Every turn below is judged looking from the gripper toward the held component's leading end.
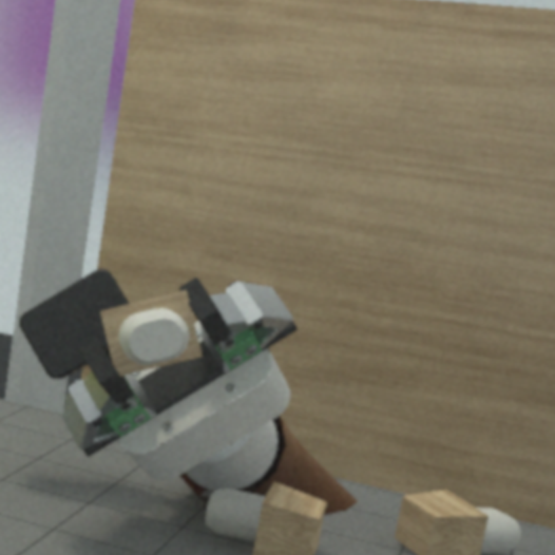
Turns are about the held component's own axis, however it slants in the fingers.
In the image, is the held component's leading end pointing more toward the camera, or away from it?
Toward
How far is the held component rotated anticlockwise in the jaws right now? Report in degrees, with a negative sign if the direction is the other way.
+19
